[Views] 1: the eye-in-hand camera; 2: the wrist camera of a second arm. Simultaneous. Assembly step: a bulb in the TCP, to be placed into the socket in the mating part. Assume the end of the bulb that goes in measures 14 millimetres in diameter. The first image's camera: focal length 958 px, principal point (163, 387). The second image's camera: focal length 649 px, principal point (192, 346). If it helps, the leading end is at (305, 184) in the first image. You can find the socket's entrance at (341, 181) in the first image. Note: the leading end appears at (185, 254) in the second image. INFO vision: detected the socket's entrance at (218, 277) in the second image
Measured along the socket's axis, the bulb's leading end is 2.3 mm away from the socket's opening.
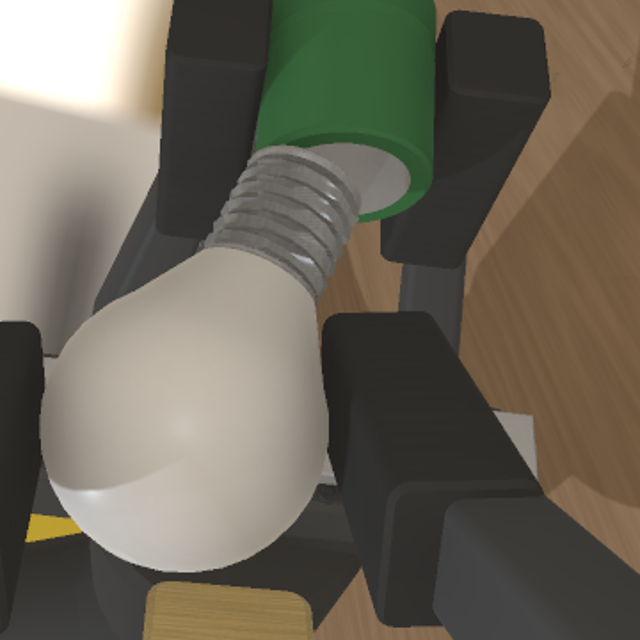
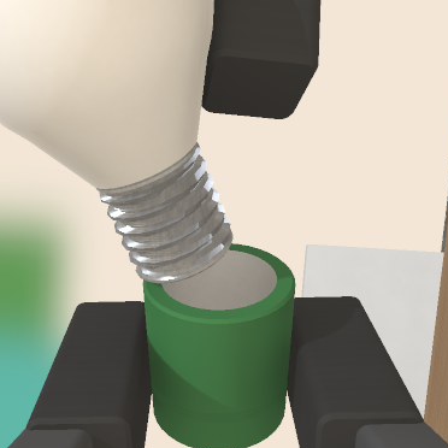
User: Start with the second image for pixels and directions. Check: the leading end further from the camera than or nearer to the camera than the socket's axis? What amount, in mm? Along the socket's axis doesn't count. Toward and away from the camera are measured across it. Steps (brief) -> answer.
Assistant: The second image: leading end at (185, 254), socket at (218, 277)
The first image: leading end at (305, 184), socket at (341, 181)
Let g be the gap along the axis, d the offset away from the second image's camera, and s the offset to the right in the second image
s ≈ -4.3 mm
In the second image it looks 3.1 mm out along the axis: 0.86 g + 0.52 d + 0.02 s = 3.1
In the first image it looks 0.4 mm out along the axis: 0.85 g - 0.52 d + 0.09 s = 0.4
Solving: g = 2.3 mm, d = 2.3 mm
So: Further, 2.3 mm
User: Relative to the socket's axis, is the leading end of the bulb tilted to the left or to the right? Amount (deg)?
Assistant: Right, 20°
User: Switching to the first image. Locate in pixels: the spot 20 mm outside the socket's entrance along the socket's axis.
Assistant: (332, 344)
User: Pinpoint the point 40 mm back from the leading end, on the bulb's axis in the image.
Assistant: (144, 504)
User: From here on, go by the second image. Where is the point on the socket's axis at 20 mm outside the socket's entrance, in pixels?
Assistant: (218, 124)
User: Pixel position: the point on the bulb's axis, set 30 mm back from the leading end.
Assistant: (82, 21)
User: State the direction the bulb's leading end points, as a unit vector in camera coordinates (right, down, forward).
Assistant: [0.36, 0.75, 0.56]
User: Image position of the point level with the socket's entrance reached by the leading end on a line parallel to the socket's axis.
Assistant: (186, 269)
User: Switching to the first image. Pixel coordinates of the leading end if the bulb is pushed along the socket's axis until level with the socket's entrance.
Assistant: (307, 166)
